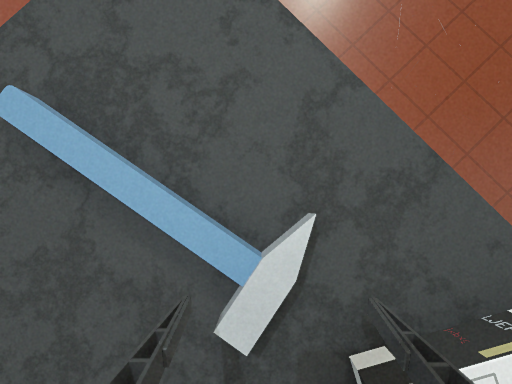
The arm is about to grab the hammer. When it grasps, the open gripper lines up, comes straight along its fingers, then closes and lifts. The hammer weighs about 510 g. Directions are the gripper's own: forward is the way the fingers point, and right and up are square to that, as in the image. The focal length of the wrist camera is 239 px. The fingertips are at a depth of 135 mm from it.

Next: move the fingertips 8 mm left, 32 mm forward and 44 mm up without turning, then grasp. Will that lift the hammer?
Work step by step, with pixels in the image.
Open fingertips: (190, 214) and (339, 214)
Their height above the table: 30 mm
Way in: clear.
Between the pads: nothing. They close 3 mm short of it.
Answer: No
